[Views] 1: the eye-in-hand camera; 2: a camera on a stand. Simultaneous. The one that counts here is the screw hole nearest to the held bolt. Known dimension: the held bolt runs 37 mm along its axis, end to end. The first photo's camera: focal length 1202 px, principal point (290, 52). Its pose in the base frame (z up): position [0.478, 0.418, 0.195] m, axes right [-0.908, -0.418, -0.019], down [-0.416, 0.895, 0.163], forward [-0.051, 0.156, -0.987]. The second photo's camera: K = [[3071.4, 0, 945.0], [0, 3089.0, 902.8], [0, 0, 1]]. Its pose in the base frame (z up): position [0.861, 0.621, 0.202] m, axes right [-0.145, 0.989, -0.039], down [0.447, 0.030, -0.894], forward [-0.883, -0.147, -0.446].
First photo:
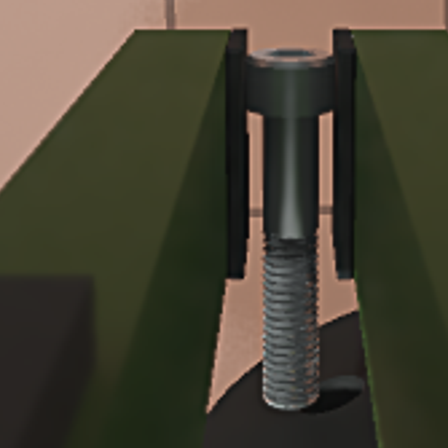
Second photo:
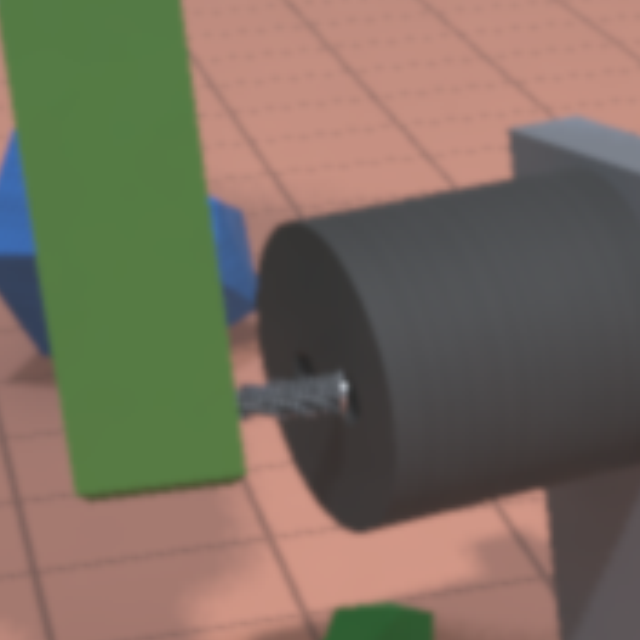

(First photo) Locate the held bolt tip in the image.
(290, 397)
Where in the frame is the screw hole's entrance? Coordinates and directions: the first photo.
(330, 394)
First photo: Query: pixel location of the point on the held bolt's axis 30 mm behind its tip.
(290, 120)
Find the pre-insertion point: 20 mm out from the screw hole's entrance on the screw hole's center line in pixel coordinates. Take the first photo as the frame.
(269, 224)
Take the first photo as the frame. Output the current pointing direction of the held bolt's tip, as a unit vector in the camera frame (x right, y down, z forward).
[0.00, 0.99, 0.17]
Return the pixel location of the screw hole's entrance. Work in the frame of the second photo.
(346, 398)
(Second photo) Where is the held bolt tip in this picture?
(343, 391)
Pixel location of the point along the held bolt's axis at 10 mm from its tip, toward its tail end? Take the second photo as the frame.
(272, 399)
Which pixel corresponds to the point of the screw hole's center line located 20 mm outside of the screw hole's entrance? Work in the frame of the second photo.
(216, 427)
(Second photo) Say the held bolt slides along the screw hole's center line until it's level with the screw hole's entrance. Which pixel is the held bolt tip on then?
(356, 388)
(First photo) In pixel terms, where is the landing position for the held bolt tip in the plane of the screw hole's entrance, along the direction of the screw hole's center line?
(296, 414)
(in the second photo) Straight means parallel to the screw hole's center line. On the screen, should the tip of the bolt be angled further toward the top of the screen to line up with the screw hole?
Yes
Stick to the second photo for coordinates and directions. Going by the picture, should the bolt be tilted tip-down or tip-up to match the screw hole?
tip-up
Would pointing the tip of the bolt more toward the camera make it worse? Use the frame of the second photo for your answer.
Yes
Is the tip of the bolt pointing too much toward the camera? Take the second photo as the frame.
Yes
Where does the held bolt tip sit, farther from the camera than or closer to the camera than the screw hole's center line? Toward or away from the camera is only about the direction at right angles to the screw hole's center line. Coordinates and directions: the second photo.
closer
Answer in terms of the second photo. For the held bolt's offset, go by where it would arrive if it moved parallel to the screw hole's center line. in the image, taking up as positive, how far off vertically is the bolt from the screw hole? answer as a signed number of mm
+1.0 mm
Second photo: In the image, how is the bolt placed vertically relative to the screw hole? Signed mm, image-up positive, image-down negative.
+1.0 mm
